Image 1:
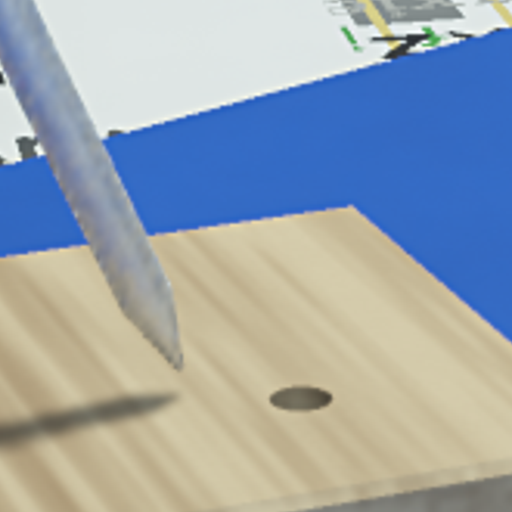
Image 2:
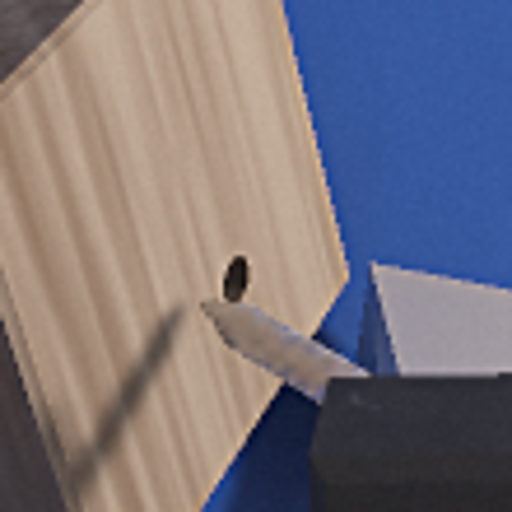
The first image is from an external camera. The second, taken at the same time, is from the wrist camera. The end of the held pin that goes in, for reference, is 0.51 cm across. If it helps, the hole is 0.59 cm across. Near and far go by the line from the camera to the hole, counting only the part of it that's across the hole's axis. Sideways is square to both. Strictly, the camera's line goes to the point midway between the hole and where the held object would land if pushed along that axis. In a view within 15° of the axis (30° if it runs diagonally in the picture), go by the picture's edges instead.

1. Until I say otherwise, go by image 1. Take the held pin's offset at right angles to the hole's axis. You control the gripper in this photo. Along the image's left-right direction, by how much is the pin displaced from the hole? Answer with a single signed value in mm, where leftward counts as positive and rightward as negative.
+11.1 mm

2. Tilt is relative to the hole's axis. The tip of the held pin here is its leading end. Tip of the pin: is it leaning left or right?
Right.

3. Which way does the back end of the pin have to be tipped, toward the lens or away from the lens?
Away from the lens

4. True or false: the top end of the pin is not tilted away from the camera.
True

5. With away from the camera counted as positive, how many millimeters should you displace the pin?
-2.1 mm
